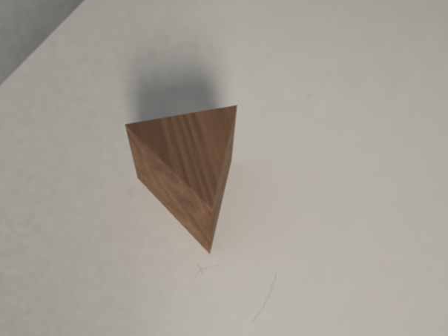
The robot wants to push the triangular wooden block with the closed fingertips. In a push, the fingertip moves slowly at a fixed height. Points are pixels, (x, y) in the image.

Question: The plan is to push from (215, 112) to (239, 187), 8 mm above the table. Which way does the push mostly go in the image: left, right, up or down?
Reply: down

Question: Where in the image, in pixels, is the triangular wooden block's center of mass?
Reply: (192, 170)

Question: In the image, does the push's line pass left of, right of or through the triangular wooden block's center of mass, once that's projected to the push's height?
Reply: Right of it

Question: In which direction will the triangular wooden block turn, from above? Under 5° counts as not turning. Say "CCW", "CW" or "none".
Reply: CW
